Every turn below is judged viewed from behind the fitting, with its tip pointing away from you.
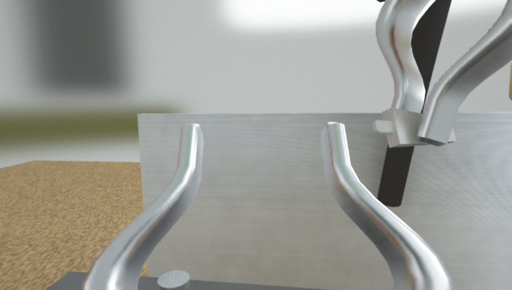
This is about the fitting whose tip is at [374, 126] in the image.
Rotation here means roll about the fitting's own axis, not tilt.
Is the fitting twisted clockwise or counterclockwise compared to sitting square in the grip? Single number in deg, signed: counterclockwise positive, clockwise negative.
-27
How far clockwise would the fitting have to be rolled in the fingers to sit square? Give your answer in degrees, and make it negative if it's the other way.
-27
